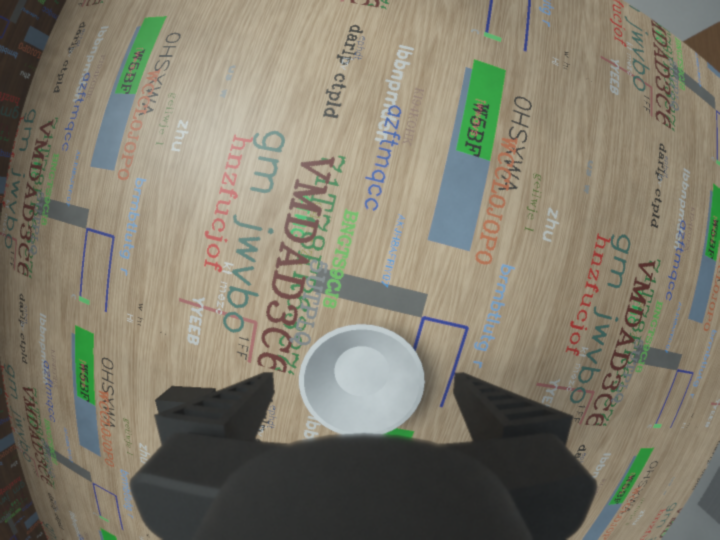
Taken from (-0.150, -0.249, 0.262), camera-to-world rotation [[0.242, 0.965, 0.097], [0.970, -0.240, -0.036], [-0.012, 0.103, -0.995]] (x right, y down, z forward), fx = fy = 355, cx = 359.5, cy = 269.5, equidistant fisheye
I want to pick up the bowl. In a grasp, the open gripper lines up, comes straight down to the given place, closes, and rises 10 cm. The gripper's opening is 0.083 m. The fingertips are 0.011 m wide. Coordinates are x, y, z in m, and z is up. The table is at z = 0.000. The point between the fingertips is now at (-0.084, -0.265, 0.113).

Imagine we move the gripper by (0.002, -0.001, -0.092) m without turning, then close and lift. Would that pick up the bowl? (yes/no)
no

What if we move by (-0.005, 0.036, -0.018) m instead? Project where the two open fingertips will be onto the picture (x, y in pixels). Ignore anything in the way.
(347, 344) and (508, 341)

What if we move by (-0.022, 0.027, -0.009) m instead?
(320, 320) and (495, 318)
